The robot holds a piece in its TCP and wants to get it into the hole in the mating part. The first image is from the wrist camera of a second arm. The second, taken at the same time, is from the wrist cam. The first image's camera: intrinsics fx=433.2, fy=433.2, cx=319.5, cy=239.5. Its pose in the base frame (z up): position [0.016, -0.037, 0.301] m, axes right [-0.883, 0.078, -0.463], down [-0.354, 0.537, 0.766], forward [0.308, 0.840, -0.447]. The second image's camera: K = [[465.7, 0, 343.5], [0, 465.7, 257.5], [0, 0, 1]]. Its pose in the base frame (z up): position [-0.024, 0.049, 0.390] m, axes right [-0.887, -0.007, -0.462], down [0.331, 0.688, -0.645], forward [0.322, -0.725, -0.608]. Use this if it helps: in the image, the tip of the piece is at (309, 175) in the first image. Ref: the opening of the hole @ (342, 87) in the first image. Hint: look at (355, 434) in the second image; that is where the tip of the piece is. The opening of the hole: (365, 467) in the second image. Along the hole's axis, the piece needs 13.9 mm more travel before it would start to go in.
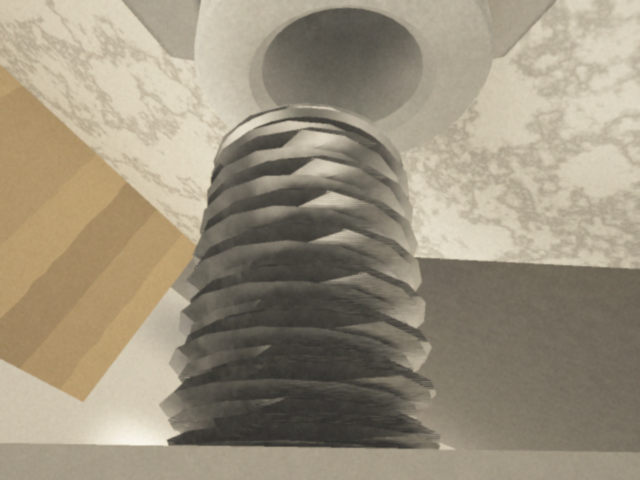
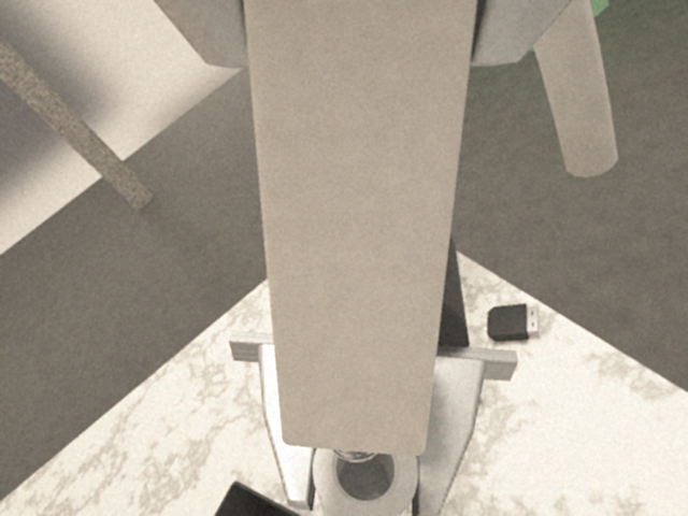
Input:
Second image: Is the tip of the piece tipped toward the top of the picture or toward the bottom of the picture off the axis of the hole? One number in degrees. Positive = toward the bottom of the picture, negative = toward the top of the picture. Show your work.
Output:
Tip at (355, 434)
50 mm back along its center line: (358, 311)
If it were straight, that would be at (358, 354)
The difference has a component of 45.8 px toward the top of the picture
At about 4.65 px/mm, that's 45.8 / 4.65 = 9.8 mm
Its rear end leans asin(9.8 / 50) = 11° that way, so its tip points toward the bottom of the picture
Answer: 11
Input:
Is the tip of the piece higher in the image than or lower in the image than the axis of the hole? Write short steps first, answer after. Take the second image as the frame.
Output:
Tip at (355, 434), hole at (365, 467)
Gap along the axis ≈ 13.9 mm
Pushed straight in, it lands at (355, 448)
Its miss has a component of 18.4 px toward the top of the picture
Scale that way ≈ 3.63 px/mm
Offset = 18.4 / 3.63 = 5.1 mm
Answer: Higher
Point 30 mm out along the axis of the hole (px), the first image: (349, 384)
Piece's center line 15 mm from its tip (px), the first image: (303, 350)
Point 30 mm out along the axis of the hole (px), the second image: (368, 436)
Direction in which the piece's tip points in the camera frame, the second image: [0.01, 0.75, 0.67]
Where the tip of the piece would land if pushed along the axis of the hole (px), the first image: (311, 50)
